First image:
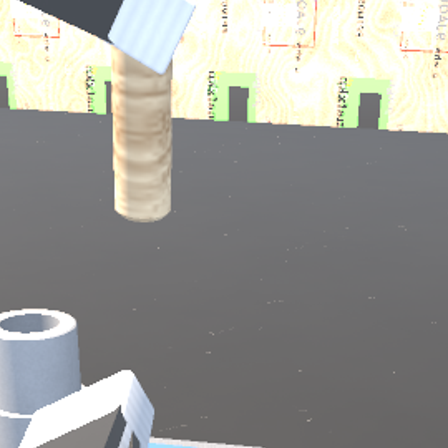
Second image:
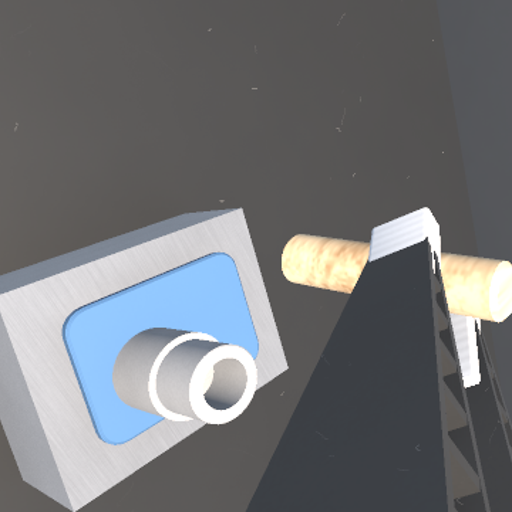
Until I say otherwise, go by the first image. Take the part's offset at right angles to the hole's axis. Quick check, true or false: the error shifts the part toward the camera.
False
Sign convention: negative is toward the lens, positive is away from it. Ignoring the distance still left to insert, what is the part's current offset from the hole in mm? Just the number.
22.2
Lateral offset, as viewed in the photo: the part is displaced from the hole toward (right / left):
Right
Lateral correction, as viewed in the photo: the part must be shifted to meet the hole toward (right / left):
Left
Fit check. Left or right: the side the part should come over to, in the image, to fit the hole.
Left
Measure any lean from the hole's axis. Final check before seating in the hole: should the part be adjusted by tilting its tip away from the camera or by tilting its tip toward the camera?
It should be adjusted by tilting its tip 9.5° toward the camera.
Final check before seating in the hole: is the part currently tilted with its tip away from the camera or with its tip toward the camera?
It is tilted with its tip 9.5° away from the camera.
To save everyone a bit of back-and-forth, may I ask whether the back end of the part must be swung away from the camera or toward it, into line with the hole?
Away
